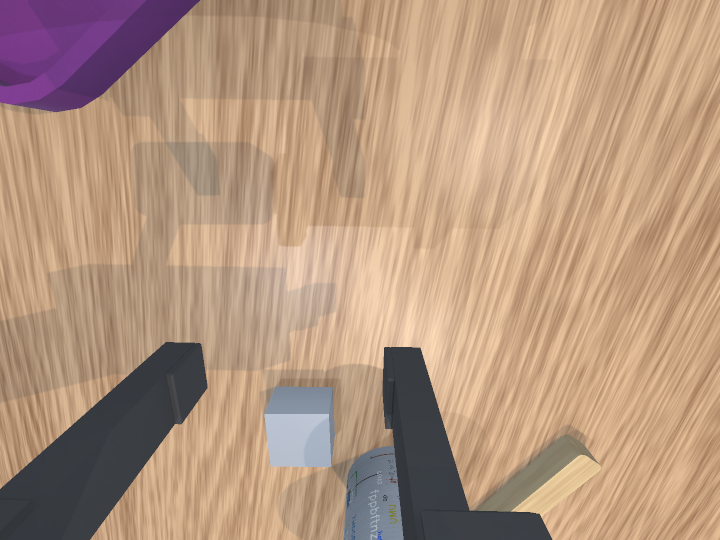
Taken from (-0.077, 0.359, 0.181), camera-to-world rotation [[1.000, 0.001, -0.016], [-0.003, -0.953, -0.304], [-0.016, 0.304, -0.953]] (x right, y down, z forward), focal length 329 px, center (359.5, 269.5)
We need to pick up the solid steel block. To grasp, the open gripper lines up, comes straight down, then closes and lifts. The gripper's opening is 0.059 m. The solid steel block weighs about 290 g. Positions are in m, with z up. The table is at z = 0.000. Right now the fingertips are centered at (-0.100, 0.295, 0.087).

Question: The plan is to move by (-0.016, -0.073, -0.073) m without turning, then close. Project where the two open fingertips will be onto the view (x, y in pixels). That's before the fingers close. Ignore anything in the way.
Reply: (251, 399) and (348, 401)

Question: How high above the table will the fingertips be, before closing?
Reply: 0.014 m

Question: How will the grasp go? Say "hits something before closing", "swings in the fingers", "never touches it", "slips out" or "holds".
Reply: holds
